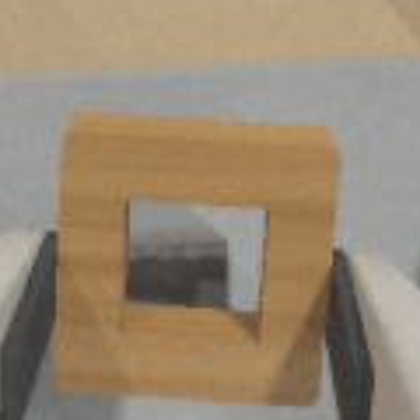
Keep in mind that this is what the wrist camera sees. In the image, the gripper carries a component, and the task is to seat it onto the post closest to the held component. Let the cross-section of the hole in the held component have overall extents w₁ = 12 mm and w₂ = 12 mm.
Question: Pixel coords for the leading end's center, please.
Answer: (195, 244)
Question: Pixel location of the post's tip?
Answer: (177, 296)
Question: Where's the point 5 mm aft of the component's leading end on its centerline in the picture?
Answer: (194, 261)
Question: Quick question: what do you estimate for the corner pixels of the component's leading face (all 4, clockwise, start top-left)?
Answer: (71, 109), (335, 126), (312, 372), (63, 355)
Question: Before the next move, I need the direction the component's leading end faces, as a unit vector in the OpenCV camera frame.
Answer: [0.03, -0.32, 0.95]
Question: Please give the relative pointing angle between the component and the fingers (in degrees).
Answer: 0 deg
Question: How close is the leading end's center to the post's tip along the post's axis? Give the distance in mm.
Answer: Hard to tell from nearly end-on: roughly 4 to 19 mm. A side view would help.
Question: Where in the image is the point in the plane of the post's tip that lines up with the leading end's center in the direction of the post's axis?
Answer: (184, 233)
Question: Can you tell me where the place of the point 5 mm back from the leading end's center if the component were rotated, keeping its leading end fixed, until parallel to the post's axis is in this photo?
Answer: (204, 252)
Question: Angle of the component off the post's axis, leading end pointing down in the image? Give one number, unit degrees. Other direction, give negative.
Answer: -9
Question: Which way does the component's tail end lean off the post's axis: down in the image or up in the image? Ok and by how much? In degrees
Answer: Down, 9 deg
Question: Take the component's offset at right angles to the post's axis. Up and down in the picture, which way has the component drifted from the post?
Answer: Up
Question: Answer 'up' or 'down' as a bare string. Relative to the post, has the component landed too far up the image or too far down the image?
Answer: up
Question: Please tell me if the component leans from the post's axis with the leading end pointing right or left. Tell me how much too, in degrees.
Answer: Right, 10 deg
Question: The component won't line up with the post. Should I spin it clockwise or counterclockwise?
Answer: Spin it 5° counterclockwise.
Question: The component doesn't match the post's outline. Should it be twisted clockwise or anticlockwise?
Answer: anticlockwise
